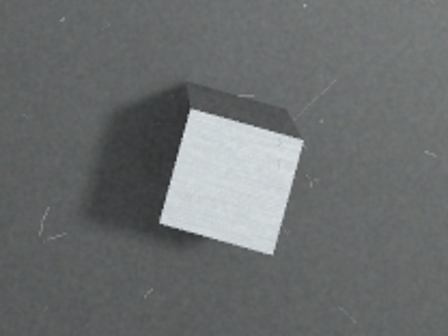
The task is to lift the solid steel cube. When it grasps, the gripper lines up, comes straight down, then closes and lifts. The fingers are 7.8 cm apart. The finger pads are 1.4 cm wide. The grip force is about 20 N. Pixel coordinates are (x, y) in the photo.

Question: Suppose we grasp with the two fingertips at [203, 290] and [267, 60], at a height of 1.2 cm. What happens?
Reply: It's held firmly, and lifts cleanly.
